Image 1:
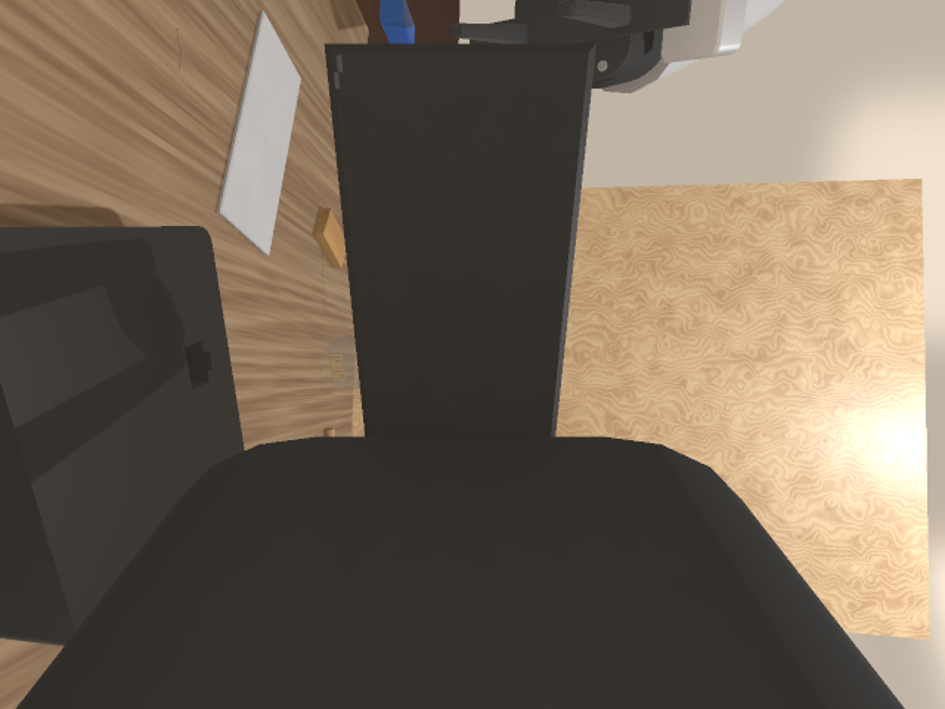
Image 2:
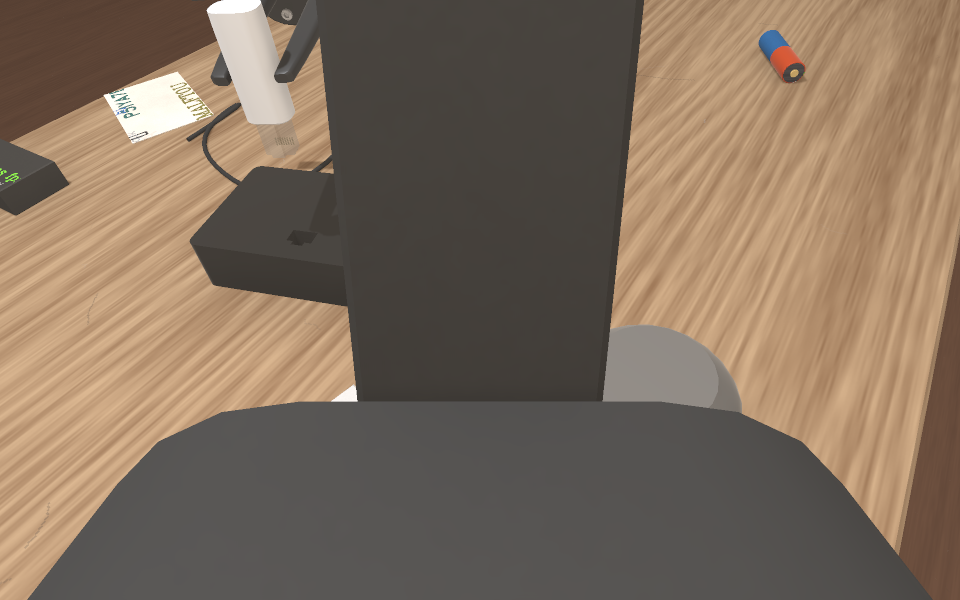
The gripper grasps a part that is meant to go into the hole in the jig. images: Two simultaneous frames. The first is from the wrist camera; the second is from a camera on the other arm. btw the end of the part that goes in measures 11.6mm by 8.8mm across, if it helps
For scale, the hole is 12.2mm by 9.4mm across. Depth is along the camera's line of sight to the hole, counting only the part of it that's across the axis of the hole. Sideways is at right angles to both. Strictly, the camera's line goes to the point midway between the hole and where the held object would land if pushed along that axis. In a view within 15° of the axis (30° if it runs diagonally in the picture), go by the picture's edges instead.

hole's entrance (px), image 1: (197, 365)
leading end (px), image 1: (334, 361)
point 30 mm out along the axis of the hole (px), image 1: (296, 368)
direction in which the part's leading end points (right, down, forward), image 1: [-0.99, -0.02, 0.14]
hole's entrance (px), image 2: (302, 236)
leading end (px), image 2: (283, 150)
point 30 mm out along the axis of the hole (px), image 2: (282, 180)
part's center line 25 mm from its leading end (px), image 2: (263, 92)
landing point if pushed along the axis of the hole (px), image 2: (311, 232)
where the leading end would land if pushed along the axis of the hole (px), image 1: (187, 358)

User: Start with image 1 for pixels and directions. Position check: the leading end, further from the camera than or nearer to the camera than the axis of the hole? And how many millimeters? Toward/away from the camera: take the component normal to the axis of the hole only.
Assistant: 4.1 mm nearer

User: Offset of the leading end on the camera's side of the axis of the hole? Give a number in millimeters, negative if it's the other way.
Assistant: 4.1

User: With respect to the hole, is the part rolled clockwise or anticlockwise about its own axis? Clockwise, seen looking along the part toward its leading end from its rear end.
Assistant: anticlockwise

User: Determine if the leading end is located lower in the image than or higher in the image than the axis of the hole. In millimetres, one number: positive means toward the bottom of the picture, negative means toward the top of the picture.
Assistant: -1.9

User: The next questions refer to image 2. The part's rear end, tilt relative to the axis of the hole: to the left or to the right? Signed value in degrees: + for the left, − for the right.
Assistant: 0
